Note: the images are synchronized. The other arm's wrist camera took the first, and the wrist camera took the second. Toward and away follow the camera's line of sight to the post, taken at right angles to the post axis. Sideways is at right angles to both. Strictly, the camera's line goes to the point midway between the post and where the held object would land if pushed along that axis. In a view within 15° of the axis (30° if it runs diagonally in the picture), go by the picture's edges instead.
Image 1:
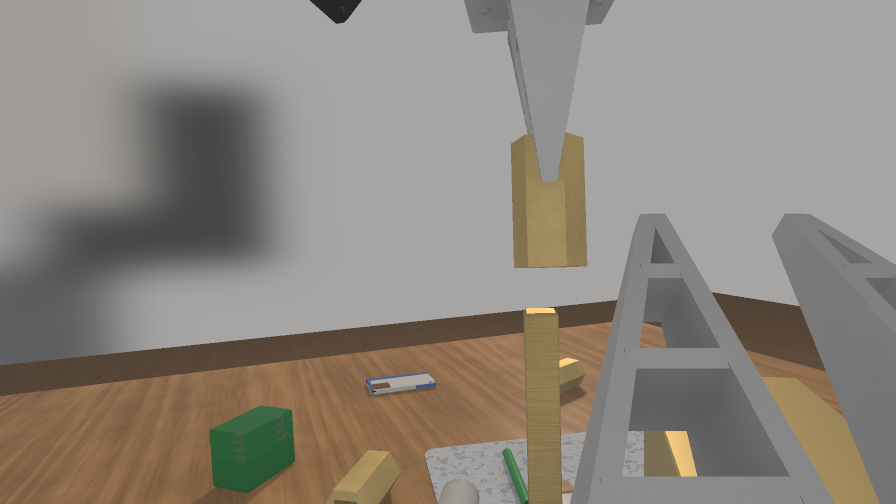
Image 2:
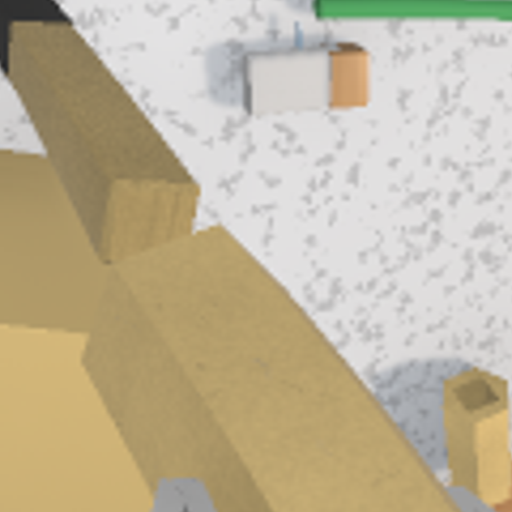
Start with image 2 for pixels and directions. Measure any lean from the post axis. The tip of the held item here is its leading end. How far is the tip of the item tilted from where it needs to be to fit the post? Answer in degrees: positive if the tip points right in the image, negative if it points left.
-5°

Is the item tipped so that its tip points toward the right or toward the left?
Its tip points toward the left.

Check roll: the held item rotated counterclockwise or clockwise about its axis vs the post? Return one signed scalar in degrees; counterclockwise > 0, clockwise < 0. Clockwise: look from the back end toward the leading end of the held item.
-8

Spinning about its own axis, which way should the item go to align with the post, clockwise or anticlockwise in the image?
It should go anticlockwise.

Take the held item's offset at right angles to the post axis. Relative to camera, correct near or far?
Near

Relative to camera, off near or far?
Far

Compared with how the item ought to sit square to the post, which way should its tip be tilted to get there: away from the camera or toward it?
Away from the camera

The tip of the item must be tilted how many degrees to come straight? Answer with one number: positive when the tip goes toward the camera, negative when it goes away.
-4°
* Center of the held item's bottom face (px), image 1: (550, 267)
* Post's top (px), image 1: (540, 310)
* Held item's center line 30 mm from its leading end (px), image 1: (547, 188)
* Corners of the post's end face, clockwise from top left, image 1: (525, 308), (553, 307), (555, 312), (526, 313)
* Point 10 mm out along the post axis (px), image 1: (539, 284)
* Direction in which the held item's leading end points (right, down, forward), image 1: [0.02, 1.00, -0.03]
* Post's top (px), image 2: (151, 227)
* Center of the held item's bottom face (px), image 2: (182, 319)
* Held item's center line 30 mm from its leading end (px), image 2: (294, 486)
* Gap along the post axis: 16.5 mm
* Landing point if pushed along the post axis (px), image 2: (146, 253)
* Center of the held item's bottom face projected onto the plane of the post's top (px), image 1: (551, 310)

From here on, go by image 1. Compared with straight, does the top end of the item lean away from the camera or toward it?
away

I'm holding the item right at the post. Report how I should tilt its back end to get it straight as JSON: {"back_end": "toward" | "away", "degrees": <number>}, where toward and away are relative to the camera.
{"back_end": "toward", "degrees": 7}
